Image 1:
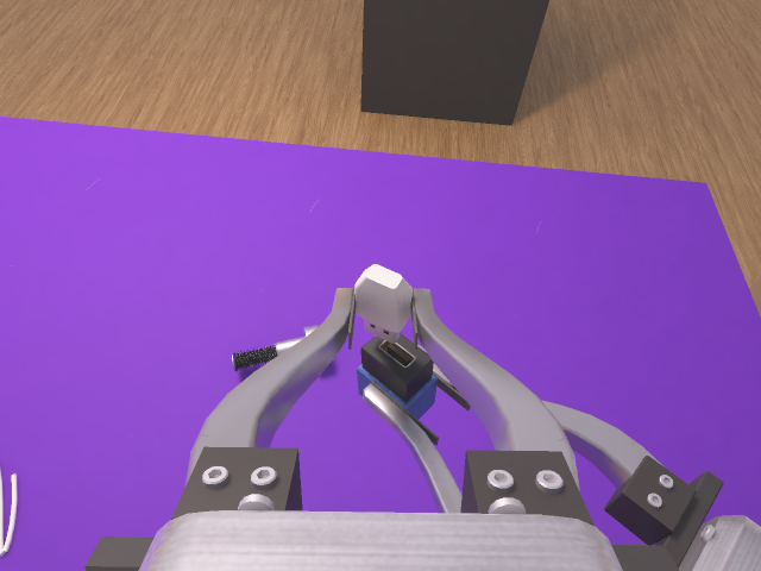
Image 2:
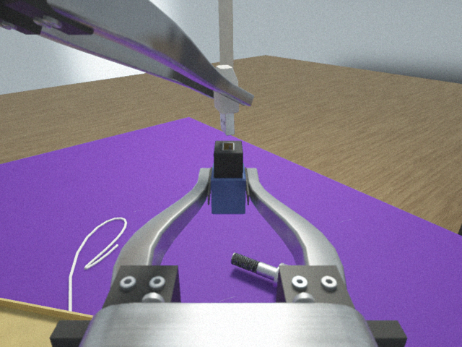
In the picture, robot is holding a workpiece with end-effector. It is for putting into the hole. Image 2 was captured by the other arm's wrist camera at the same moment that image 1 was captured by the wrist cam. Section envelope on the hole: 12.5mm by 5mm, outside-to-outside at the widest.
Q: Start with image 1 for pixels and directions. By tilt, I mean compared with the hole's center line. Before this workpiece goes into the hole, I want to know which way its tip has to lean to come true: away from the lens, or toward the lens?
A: Toward the lens

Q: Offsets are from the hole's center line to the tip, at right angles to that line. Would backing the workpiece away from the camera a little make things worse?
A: Yes

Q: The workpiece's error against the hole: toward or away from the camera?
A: Away

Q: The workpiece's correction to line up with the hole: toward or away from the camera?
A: Toward

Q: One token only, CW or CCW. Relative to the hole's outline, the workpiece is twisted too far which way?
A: CCW

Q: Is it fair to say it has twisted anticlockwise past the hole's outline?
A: Yes

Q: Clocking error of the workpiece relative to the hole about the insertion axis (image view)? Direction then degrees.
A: CCW 15 deg

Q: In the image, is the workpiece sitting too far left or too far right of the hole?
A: Left

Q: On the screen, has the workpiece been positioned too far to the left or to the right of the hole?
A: It has been positioned too far to the left.

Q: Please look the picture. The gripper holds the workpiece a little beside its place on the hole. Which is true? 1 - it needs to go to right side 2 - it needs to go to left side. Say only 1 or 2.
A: 1

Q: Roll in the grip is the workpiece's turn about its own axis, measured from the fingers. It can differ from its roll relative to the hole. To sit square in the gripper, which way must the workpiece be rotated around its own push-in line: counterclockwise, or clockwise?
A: It must be rotated counterclockwise, by 28 degrees.

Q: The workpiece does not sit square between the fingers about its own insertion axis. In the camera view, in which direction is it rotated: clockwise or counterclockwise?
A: Clockwise

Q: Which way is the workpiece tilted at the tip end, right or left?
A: Left
